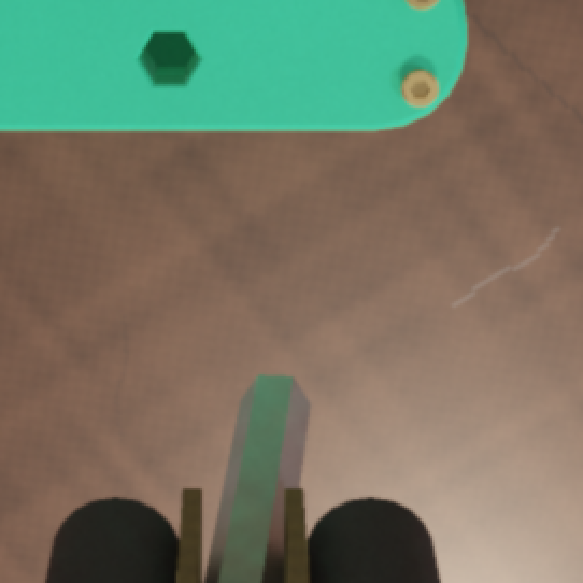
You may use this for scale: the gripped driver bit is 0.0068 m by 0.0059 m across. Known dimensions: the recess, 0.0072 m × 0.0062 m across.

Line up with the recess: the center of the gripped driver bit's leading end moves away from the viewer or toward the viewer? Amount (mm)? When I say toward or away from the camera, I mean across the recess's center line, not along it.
22.1 mm toward

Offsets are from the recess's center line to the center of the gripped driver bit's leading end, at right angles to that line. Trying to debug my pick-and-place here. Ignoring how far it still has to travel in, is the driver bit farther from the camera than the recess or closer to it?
Farther

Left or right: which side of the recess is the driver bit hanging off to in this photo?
right

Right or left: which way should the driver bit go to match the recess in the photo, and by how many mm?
Left, 12.7 mm

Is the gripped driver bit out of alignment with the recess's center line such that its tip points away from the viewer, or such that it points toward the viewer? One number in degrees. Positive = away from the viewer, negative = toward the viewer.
-7.1

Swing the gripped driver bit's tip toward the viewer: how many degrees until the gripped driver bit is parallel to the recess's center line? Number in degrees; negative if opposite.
-7.1

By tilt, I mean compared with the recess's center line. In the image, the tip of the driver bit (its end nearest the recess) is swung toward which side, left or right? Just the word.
right

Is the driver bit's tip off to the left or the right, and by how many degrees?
The right, 5.8°

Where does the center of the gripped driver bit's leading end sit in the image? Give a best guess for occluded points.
(276, 399)

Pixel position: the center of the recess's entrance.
(168, 58)

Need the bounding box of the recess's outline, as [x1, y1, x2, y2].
[139, 32, 197, 84]

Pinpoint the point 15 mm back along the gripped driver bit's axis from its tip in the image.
(260, 490)

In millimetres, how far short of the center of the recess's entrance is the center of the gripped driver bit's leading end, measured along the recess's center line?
Can't tell exactly from nearly end-on: roughly 28 to 51 mm. A look from the side would help.

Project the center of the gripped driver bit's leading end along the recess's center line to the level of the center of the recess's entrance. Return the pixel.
(269, 242)

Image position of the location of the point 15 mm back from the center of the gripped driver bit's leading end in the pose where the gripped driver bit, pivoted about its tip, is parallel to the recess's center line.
(279, 473)
